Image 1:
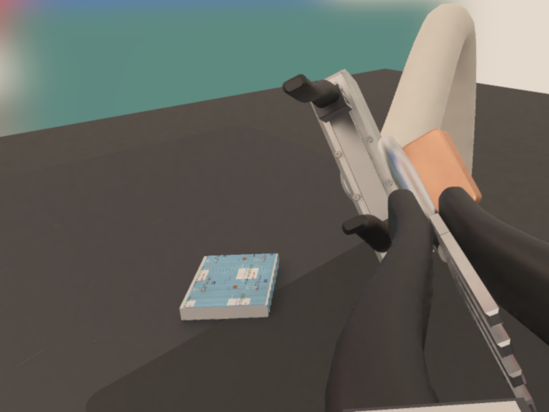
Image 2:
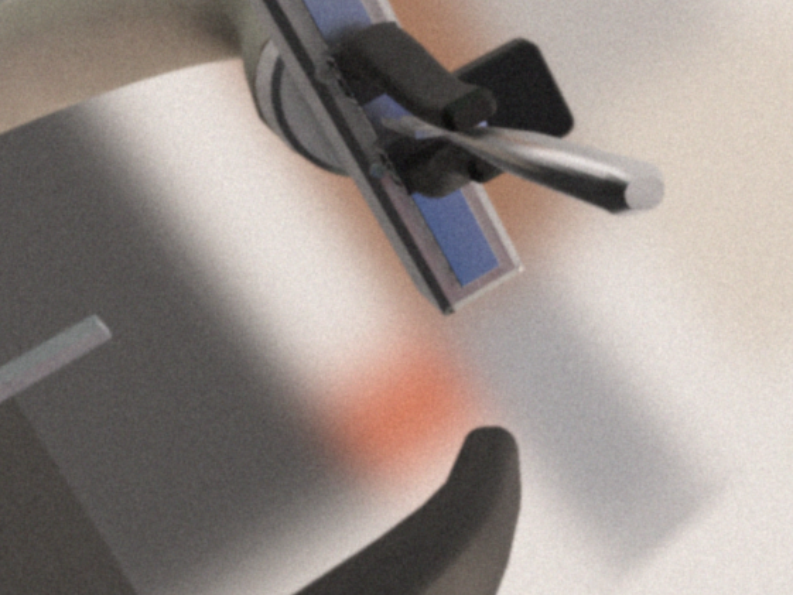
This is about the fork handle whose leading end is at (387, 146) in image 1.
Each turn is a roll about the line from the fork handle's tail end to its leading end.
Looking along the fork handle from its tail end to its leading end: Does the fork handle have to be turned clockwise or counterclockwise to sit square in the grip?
Clockwise
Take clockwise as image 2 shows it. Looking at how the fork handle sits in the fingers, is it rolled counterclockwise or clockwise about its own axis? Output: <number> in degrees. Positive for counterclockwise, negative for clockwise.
-20
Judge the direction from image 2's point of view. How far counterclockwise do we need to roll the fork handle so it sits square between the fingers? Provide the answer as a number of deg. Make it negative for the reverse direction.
20
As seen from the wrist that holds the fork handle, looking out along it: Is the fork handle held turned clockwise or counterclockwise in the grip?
Counterclockwise
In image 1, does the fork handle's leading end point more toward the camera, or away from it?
Away
